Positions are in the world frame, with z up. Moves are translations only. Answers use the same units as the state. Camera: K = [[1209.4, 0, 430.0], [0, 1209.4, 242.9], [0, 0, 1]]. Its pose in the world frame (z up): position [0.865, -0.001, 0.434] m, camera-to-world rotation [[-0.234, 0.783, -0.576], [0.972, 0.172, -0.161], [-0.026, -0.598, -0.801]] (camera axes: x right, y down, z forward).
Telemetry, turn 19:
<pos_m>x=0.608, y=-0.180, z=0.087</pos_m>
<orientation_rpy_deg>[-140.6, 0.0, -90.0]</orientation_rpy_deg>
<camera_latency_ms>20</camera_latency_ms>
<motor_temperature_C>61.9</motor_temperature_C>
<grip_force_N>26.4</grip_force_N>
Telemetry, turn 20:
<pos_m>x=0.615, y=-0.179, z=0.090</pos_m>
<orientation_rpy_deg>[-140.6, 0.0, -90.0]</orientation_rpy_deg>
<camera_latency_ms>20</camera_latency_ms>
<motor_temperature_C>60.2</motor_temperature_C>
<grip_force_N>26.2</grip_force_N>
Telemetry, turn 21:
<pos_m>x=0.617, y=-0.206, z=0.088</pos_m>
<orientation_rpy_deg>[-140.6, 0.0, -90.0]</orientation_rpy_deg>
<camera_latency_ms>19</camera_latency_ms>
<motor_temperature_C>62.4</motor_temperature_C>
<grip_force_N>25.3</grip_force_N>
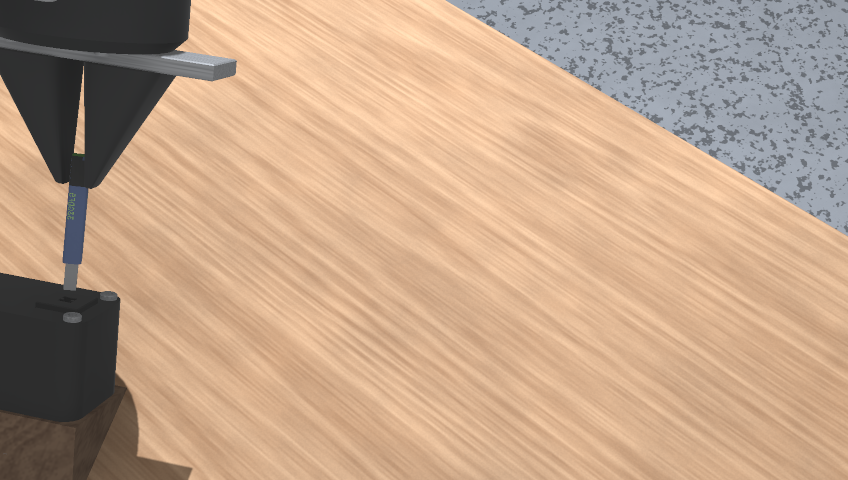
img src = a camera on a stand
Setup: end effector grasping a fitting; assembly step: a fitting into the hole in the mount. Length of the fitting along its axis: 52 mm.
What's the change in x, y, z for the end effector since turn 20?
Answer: x=0.002, y=-0.027, z=-0.002
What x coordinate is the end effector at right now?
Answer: 0.617 m
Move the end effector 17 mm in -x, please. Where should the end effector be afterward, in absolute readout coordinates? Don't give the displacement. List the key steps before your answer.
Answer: Now at x=0.617, y=-0.206, z=0.088
Move by x=-0.017, y=0.000, z=0.000
x: 0.617 - 0.017 = 0.600
y: -0.206 + 0.000 = -0.206
z: 0.088 + 0.000 = 0.088
So: x=0.600, y=-0.206, z=0.088
